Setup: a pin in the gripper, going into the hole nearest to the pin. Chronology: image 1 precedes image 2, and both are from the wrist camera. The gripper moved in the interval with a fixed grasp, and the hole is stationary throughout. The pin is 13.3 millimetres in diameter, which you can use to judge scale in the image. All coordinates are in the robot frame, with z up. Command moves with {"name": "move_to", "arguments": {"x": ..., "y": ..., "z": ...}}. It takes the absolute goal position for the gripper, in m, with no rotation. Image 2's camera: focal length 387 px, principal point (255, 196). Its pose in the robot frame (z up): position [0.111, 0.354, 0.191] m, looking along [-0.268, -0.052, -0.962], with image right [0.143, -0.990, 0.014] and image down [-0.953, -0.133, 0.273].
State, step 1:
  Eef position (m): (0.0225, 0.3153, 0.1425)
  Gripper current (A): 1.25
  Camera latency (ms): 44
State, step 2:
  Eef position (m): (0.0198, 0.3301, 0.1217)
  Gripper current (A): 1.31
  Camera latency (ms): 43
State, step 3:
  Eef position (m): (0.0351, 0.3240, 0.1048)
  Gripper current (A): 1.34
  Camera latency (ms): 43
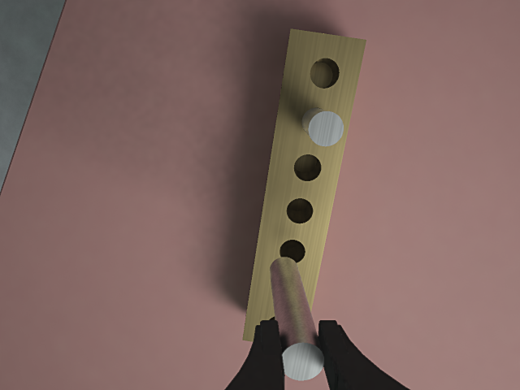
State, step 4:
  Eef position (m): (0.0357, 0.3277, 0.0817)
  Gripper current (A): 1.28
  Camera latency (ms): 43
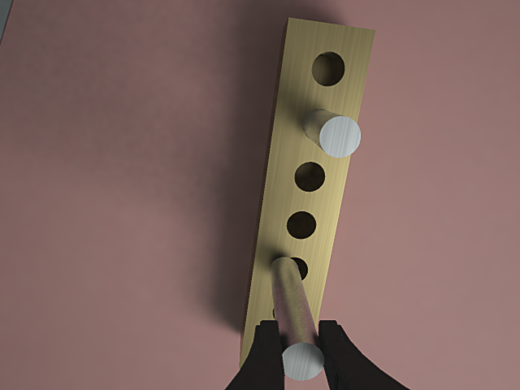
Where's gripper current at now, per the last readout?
1.28 A
